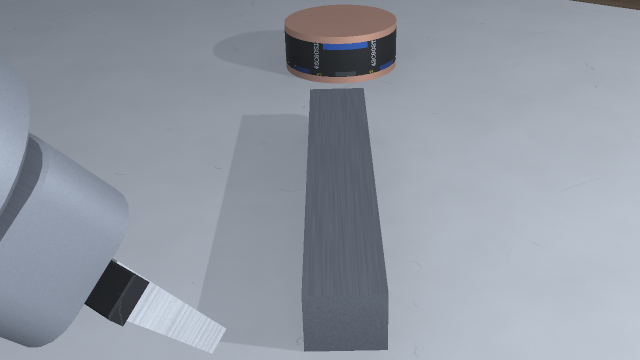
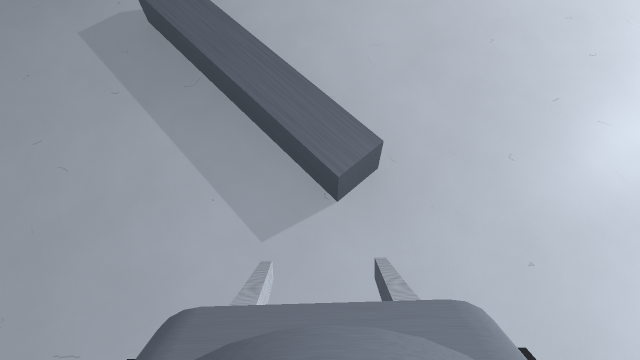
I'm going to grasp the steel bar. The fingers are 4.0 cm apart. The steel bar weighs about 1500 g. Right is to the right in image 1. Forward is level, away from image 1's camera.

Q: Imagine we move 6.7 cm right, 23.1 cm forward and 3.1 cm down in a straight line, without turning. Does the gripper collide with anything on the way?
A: Yes.
